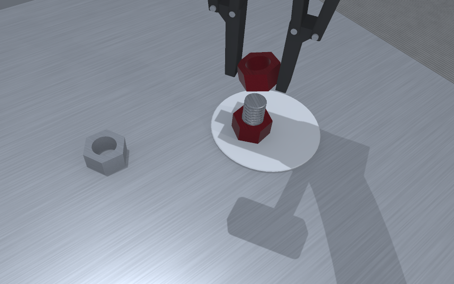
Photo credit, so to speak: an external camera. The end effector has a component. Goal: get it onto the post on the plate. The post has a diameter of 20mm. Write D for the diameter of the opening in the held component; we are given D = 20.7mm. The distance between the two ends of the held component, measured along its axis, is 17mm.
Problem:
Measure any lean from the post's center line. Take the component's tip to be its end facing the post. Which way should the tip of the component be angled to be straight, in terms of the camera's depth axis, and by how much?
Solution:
Away from the camera, 3°
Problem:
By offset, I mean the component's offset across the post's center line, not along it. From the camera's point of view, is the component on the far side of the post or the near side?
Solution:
The far side
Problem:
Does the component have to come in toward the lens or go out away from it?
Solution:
in
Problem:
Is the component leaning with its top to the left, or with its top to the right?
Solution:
Top to the left
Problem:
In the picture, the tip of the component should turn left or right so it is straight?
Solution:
left
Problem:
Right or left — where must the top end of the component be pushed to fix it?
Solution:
It must be pushed to the right.
